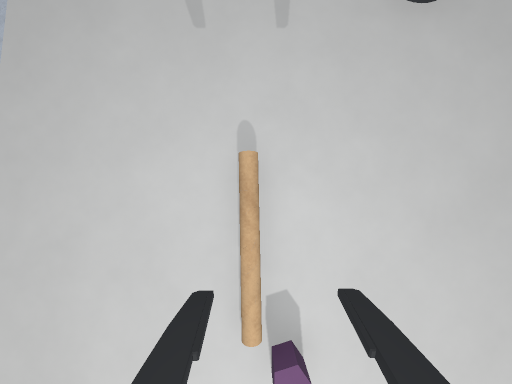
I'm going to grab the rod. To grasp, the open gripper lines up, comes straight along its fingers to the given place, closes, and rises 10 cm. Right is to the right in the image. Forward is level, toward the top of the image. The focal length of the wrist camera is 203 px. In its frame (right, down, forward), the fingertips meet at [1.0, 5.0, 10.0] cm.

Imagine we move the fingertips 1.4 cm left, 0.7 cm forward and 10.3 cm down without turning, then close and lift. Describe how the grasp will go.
It's held firmly, and lifts cleanly.

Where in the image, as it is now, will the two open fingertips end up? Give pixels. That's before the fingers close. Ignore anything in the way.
[220, 240] and [281, 240]

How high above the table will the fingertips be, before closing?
0.8 cm

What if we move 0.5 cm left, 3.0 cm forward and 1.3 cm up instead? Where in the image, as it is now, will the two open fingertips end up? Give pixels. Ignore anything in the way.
[196, 236] and [335, 235]

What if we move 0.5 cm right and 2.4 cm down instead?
[229, 275] and [328, 274]

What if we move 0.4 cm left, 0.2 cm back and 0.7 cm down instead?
[208, 291] and [324, 290]

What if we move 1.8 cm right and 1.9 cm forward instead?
[249, 253] and [371, 251]

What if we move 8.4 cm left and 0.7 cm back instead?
[40, 307] and [166, 305]

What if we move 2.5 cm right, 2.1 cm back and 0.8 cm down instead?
[264, 326] and [379, 324]

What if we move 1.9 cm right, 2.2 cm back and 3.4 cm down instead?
[252, 304] and [345, 302]

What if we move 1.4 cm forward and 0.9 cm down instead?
[217, 259] and [329, 257]
